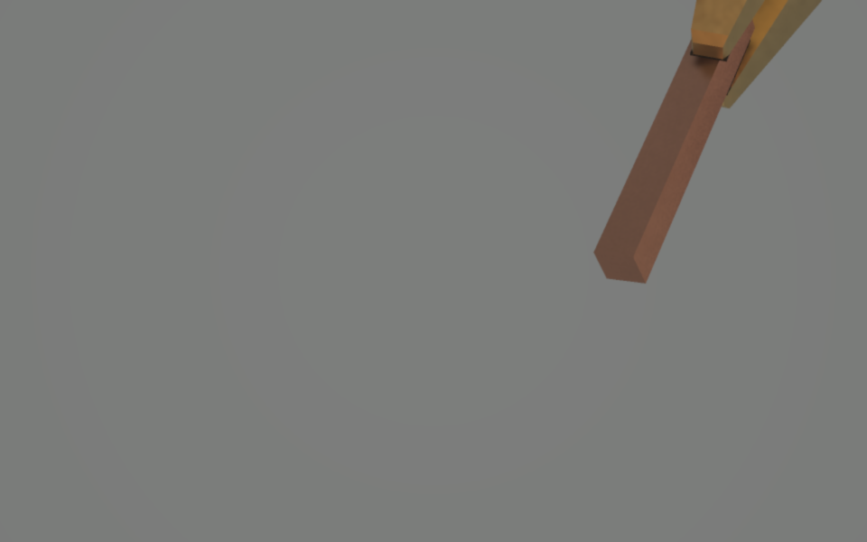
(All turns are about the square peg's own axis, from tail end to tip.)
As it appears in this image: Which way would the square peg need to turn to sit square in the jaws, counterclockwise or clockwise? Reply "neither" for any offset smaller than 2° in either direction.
clockwise
